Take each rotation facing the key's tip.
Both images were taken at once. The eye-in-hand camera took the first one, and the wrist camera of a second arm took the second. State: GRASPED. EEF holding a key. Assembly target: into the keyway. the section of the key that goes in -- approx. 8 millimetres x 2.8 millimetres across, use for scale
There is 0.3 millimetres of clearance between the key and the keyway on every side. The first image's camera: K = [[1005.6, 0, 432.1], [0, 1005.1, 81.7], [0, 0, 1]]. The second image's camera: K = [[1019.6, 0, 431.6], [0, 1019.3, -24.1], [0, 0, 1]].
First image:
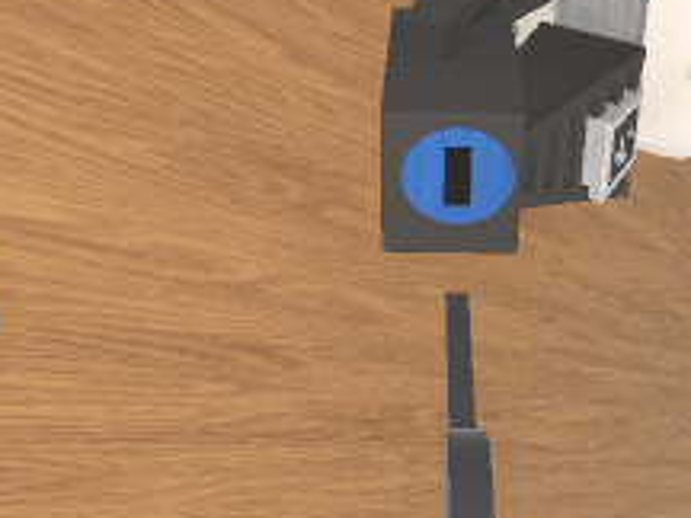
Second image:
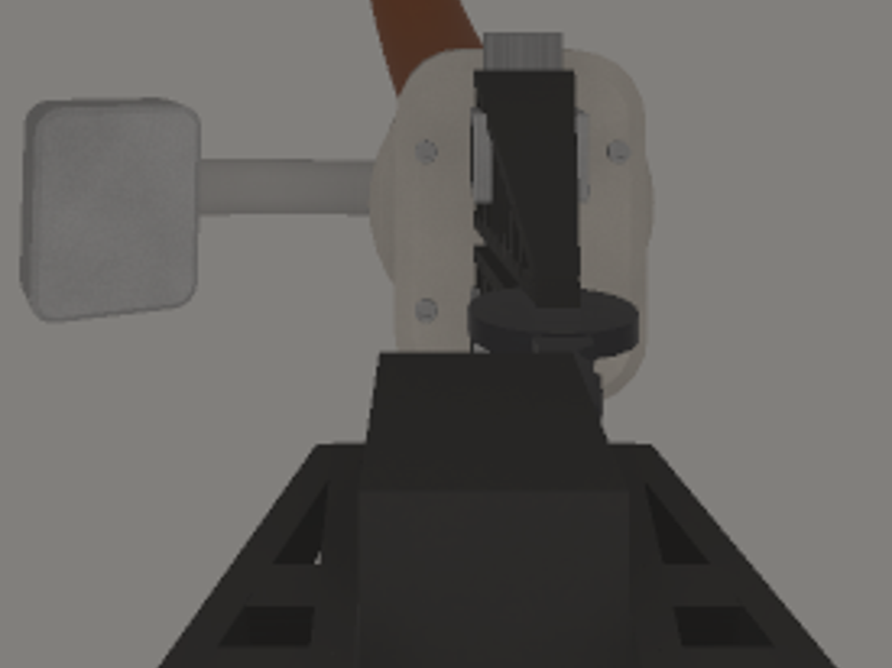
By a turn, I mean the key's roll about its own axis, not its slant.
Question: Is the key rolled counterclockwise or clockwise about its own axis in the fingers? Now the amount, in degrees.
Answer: 0°

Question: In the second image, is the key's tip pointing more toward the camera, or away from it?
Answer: toward
